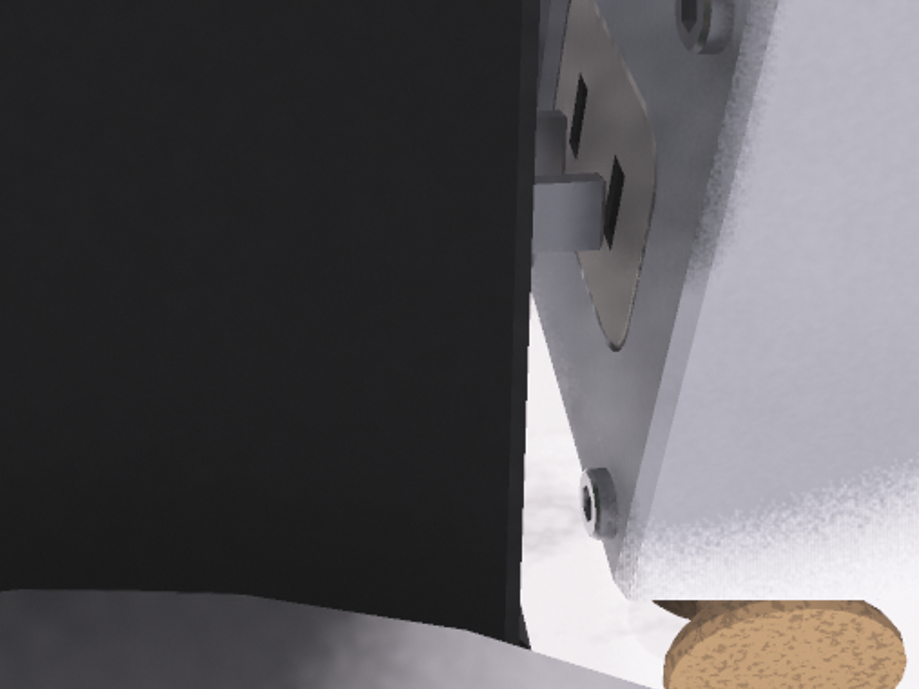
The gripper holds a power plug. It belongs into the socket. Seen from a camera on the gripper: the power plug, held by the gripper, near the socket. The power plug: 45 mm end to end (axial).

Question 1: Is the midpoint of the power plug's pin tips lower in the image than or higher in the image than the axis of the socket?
Lower

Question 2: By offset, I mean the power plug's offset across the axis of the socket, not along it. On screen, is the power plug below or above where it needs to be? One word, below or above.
below

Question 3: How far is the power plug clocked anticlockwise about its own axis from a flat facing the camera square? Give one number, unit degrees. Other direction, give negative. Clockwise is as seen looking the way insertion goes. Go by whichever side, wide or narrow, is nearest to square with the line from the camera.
-27

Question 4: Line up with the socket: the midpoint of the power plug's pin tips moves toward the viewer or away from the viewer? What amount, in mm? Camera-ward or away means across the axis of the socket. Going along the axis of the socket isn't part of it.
Away, 2.0 mm

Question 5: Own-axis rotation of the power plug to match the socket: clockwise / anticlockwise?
Clockwise

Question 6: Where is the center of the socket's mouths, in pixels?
[594, 158]

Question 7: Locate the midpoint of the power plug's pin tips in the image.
[583, 176]

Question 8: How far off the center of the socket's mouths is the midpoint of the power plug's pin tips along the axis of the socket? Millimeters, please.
1.6 mm

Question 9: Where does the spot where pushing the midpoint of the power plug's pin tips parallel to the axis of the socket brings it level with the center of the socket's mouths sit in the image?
[601, 175]

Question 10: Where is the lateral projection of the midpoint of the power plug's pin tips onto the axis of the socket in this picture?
[576, 158]

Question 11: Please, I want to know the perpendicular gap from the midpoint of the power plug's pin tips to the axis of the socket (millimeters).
2.5 mm
